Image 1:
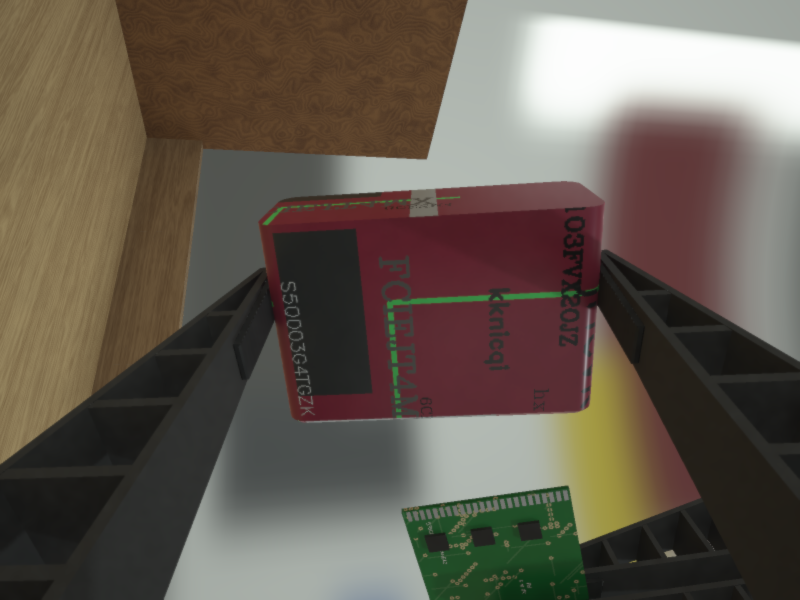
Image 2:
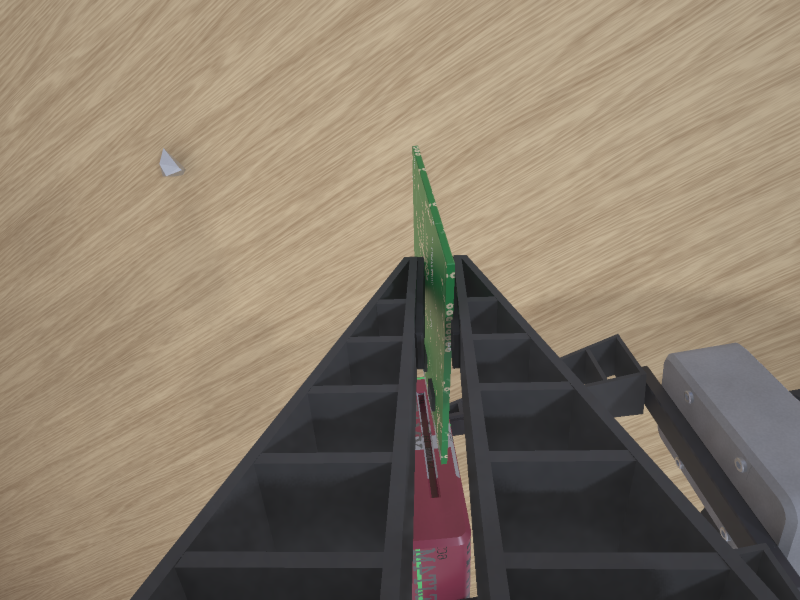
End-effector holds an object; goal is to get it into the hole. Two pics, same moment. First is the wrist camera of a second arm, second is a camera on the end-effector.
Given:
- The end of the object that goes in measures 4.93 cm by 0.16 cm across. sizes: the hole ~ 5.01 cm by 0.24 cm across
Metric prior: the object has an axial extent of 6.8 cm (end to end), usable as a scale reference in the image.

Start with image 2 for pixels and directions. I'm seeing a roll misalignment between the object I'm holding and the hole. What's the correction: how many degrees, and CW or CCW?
2.7° CW

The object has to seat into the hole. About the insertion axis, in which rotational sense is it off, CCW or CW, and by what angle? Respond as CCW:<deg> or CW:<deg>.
CCW:2.7

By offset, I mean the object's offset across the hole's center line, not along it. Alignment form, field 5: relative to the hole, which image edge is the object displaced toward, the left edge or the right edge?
Right edge

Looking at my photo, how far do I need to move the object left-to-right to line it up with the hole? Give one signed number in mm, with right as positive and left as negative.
-1 mm

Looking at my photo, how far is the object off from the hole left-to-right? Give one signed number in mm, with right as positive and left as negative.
+1 mm

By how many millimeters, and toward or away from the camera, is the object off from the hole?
15 mm toward the camera.

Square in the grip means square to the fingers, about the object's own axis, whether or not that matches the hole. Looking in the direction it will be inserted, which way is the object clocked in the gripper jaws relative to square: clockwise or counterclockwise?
Counterclockwise

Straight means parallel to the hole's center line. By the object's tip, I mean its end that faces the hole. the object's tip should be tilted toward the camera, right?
yes

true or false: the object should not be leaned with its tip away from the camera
true
